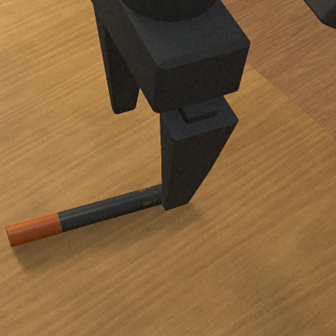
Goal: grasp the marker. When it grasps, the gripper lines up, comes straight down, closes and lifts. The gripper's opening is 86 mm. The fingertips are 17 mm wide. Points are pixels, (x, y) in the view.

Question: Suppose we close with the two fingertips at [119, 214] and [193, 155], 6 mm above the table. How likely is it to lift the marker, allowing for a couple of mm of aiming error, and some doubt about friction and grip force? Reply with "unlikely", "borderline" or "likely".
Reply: unlikely
